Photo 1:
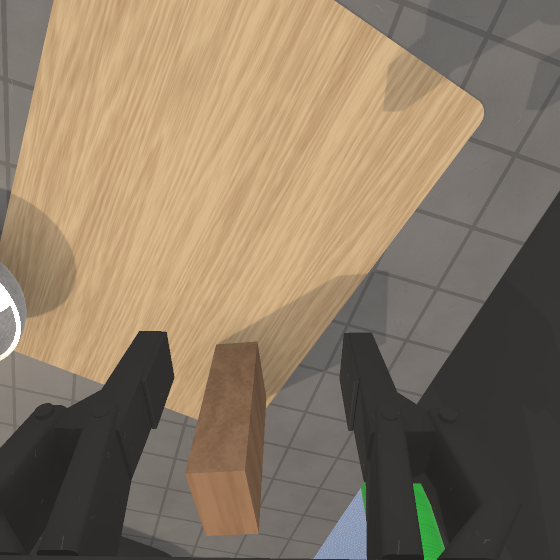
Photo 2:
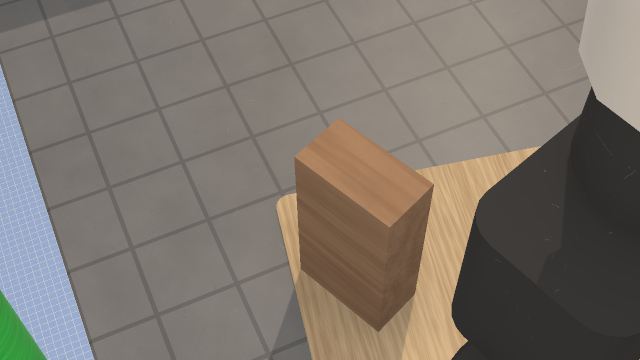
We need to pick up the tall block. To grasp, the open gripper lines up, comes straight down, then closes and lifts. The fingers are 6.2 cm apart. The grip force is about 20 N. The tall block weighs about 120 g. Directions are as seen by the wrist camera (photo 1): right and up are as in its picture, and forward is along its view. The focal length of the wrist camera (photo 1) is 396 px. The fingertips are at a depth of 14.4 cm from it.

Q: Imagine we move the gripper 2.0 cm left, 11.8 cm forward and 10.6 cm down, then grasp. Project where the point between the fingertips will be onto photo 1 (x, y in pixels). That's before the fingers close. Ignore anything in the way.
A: (236, 482)

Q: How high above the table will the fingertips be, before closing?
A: 7.7 cm

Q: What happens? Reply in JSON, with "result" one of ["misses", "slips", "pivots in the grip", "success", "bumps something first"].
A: {"result": "success"}

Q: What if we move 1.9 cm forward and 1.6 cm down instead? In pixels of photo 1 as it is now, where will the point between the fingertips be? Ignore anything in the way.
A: (258, 384)

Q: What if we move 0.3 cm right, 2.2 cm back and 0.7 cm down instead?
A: (262, 390)

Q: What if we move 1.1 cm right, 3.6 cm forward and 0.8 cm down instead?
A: (284, 357)

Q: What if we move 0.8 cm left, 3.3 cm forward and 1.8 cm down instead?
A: (242, 381)

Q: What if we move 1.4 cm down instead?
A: (256, 393)

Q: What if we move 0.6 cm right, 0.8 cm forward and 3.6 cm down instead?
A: (273, 446)

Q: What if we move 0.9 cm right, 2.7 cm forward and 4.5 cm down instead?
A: (280, 447)

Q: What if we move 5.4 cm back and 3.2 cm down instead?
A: (241, 540)
